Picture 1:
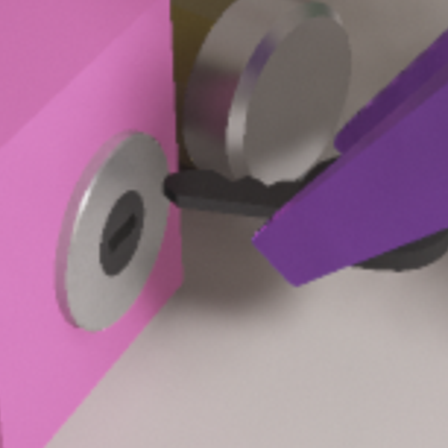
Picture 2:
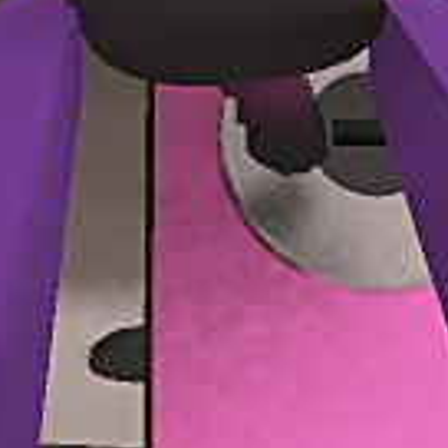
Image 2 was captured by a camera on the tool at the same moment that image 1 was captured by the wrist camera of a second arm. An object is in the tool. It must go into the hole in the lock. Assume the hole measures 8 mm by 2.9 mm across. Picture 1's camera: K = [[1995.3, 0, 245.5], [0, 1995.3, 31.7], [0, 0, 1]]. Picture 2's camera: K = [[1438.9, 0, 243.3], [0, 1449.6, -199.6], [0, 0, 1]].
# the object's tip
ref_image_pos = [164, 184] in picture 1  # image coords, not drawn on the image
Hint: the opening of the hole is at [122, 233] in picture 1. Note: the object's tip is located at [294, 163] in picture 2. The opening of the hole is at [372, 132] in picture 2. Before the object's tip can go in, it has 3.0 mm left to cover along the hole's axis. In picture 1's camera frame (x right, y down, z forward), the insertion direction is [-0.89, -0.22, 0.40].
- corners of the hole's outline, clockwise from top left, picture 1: [134, 211], [135, 226], [109, 255], [108, 240]
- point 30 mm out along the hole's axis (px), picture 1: [301, 286]
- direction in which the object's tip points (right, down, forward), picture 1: [-0.97, -0.10, 0.20]
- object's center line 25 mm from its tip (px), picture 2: [245, 38]
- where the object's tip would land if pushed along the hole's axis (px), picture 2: [292, 176]
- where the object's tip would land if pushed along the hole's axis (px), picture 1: [147, 179]
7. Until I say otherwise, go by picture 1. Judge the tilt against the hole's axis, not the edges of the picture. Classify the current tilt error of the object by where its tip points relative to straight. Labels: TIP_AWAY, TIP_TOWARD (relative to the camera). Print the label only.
TIP_TOWARD
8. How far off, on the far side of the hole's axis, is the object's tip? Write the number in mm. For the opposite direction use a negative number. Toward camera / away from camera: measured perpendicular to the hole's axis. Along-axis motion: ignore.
3.4
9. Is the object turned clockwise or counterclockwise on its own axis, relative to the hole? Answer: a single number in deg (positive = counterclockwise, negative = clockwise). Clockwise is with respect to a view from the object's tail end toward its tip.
0
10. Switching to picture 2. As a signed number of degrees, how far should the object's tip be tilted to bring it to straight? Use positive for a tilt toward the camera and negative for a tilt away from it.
+4°
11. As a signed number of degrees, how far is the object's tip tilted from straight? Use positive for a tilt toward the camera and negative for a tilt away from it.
-4°
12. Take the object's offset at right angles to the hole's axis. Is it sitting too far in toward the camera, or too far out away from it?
Too far in toward the camera
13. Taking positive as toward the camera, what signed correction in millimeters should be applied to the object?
-6.6 mm
